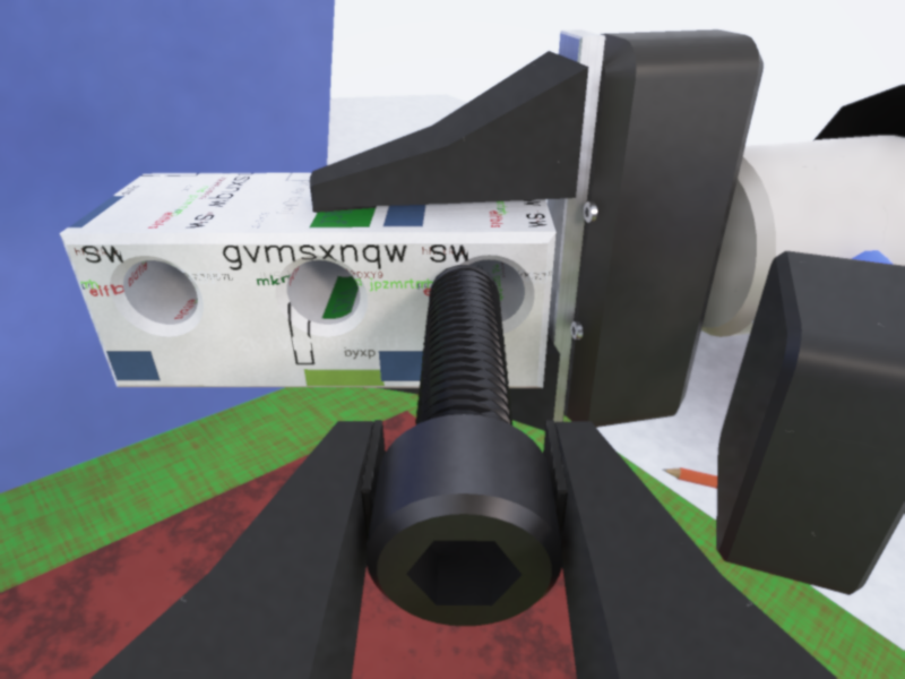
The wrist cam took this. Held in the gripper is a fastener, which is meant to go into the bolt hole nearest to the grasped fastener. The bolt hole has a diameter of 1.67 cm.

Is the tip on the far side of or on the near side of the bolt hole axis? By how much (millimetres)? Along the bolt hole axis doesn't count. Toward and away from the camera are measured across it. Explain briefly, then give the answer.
Tip at (464, 295), bolt hole at (488, 297)
Gap along the axis ≈ 0.2 mm
Pushed straight in, it lands at (464, 294)
Its miss has a component of 3.6 px to the near side
Scale that way ≈ 3.95 px/mm
Offset = 3.6 / 3.95 = 0.9 mm
Answer: 0.9 mm to the near side
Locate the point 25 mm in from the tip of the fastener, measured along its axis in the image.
(464, 357)
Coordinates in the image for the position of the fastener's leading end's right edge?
(496, 293)
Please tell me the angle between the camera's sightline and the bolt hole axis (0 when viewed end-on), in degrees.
29
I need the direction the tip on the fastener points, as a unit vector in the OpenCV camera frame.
[0.02, -0.53, 0.85]
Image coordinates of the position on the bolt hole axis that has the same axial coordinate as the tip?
(488, 297)
